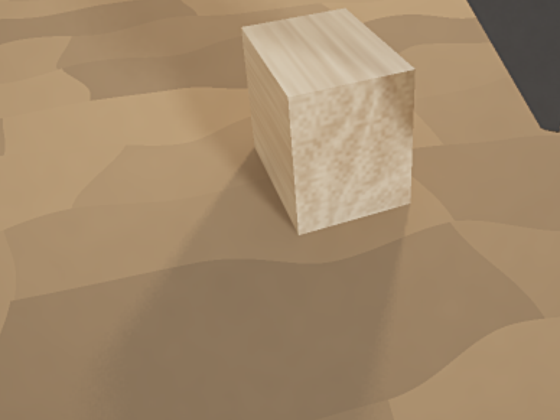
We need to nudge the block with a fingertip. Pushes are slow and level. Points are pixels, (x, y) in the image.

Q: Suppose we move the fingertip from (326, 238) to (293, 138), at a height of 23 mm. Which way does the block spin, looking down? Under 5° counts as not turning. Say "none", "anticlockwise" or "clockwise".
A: clockwise
